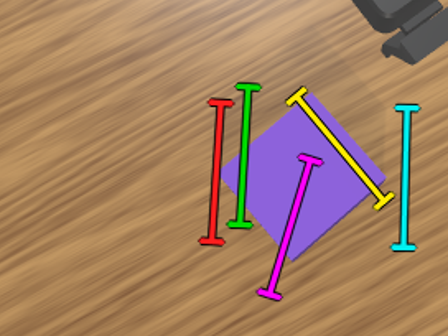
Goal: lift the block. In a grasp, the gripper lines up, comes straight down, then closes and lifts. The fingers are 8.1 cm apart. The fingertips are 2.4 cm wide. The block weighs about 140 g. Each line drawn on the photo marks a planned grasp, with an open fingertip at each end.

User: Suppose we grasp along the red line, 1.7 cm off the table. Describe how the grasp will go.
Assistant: It slips out as the fingers close.
